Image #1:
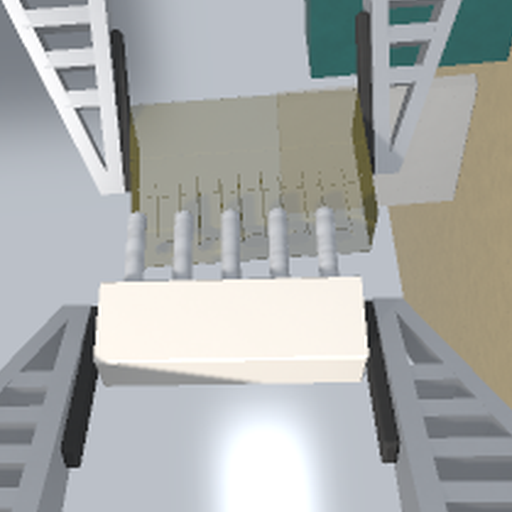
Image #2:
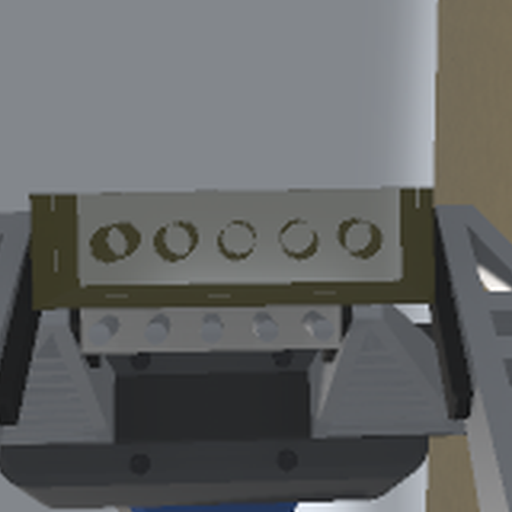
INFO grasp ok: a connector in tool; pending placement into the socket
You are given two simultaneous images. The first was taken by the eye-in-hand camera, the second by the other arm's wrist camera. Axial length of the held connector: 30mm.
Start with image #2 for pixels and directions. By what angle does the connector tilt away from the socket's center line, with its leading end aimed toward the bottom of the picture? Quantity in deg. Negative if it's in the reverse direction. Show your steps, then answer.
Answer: Leading end at [211, 332]
20 mm back along its center line: [211, 320]
If it were straight, that would be at [218, 315]
The difference has a component of 4.6 px toward the bottom of the picture
At about 6.14 px/mm, that's 4.6 / 6.14 = 0.7 mm
Its rear end leans asin(0.7 / 20) = 2° that way, so its leading end points toward the top of the picture
Answer: -2
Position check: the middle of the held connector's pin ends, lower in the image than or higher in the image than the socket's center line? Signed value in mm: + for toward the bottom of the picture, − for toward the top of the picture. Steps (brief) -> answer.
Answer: Leading end at [211, 332], socket at [239, 236]
Gap along the axis ≈ 2.7 mm
Pushed straight in, it lands at [210, 335]
Its miss has a component of 98.4 px toward the bottom of the picture
Scale that way ≈ 7.12 px/mm
Offset = 98.4 / 7.12 = 13.8 mm
Answer: 13.8
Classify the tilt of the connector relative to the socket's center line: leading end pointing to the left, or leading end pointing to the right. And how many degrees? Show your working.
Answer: Leading end at [211, 332]
20 mm back along its center line: [211, 320]
If it were straight, that would be at [218, 315]
The difference has a component of 6.8 px to the left
At about 6.17 px/mm, that's 6.8 / 6.17 = 1.1 mm
Its rear end leans asin(1.1 / 20) = 3° that way, so its leading end points to the right
Answer: right, 3°
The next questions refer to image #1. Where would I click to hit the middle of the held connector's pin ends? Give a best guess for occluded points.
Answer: [230, 215]
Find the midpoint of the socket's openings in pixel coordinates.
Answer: [255, 243]
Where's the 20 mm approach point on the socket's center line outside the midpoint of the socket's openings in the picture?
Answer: [263, 339]
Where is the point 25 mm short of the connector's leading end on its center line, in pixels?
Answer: [231, 345]
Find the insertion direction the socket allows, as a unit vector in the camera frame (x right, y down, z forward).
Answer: [-0.06, -0.90, 0.44]
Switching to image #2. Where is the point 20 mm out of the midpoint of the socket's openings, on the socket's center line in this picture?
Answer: [242, 231]
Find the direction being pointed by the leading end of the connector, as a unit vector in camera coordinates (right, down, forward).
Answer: [0.04, 0.01, -1.00]
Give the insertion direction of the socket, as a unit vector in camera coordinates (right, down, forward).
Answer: [-0.02, 0.05, -1.00]
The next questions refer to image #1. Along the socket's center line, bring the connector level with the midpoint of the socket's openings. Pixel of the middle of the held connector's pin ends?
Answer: [229, 202]
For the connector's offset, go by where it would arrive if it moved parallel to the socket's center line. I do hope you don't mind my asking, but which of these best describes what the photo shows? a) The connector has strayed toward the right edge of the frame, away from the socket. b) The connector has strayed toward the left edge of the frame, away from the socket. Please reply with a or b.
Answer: b
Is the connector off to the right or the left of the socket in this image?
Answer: The left
